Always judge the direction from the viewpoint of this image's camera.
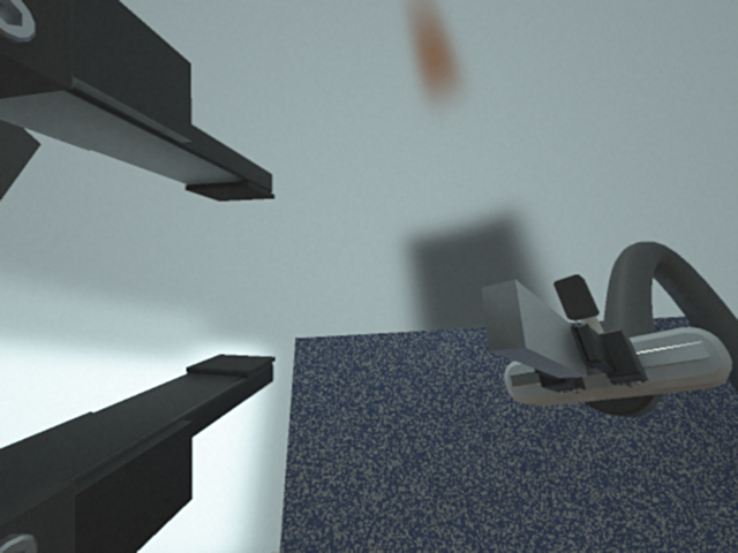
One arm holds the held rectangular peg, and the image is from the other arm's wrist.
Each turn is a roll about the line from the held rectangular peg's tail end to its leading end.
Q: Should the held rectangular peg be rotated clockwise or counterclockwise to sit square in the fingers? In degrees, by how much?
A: counterclockwise, 7°
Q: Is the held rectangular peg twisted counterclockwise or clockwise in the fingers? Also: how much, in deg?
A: clockwise, 7°
